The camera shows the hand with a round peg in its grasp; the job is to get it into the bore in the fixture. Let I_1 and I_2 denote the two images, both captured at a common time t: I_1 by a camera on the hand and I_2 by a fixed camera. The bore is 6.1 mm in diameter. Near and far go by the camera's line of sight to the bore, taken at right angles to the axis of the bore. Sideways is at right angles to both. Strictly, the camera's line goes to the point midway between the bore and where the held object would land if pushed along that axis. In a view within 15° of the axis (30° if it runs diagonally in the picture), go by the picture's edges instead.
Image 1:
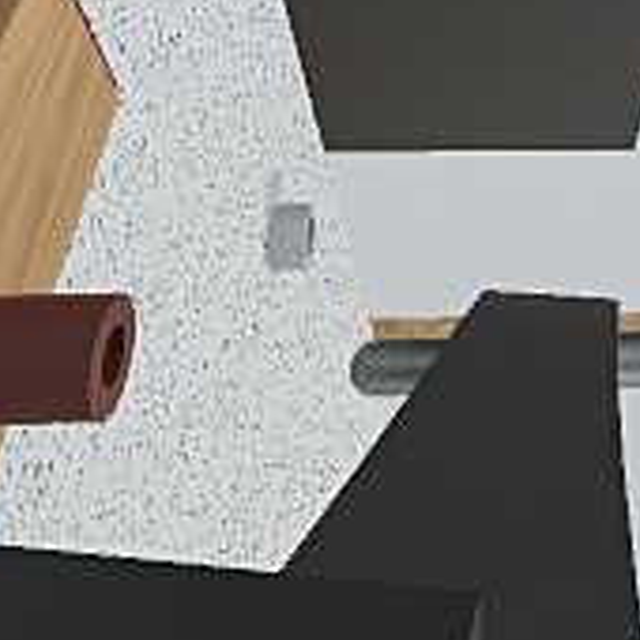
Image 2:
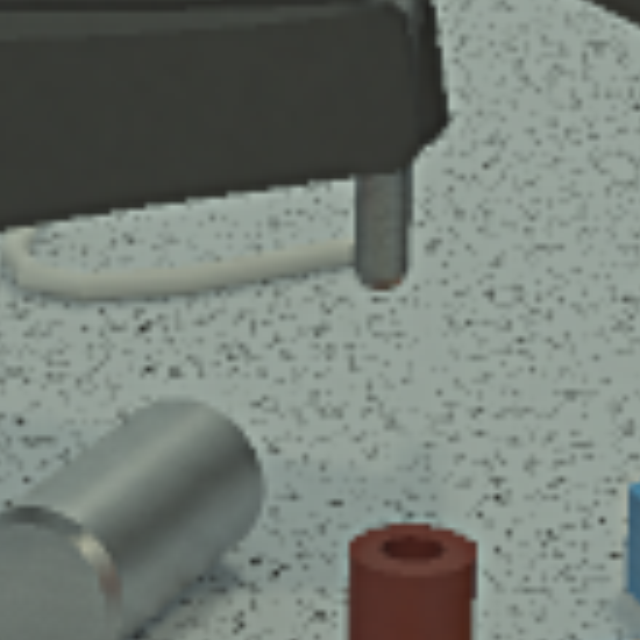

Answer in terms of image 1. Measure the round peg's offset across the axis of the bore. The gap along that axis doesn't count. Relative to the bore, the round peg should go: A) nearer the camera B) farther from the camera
B

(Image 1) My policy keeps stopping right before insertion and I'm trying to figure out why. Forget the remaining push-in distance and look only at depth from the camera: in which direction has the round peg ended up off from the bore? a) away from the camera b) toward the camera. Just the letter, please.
b

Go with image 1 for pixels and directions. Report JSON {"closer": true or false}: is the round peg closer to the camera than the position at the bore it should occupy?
{"closer": true}

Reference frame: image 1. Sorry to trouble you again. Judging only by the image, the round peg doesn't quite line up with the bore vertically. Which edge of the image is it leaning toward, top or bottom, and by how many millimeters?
Bottom, 2 mm

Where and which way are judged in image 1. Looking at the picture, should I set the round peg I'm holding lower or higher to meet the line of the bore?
higher
